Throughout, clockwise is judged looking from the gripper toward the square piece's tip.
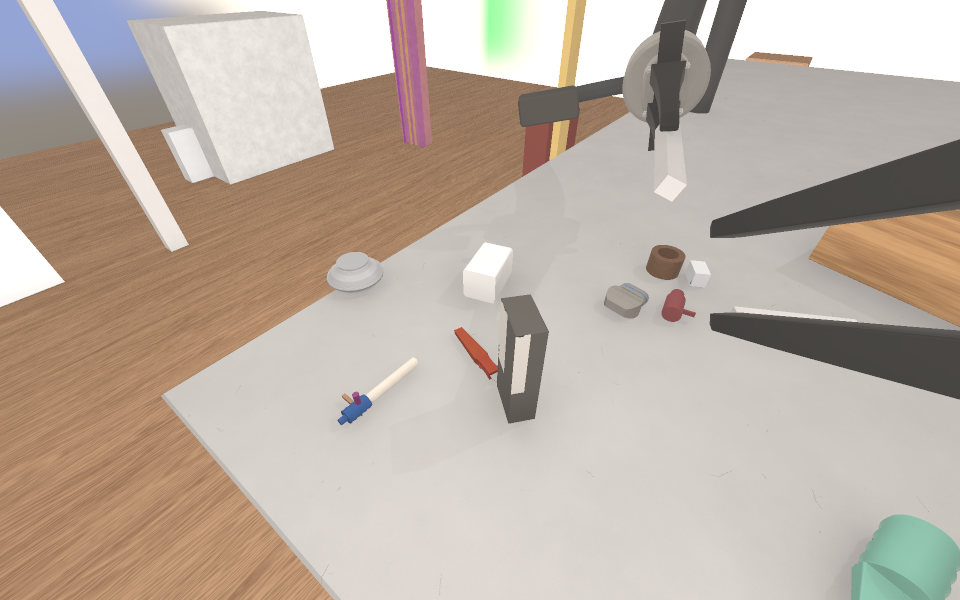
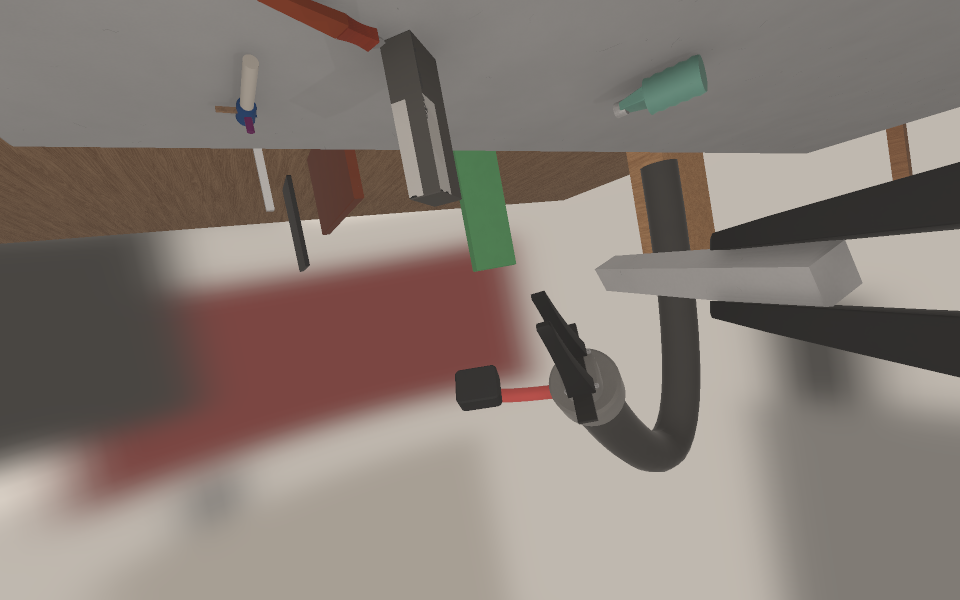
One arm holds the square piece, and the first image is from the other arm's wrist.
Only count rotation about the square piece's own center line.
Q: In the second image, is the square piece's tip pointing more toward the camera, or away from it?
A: away
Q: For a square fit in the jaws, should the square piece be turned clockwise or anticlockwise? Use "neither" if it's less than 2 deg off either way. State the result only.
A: clockwise
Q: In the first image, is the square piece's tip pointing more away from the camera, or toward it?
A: toward
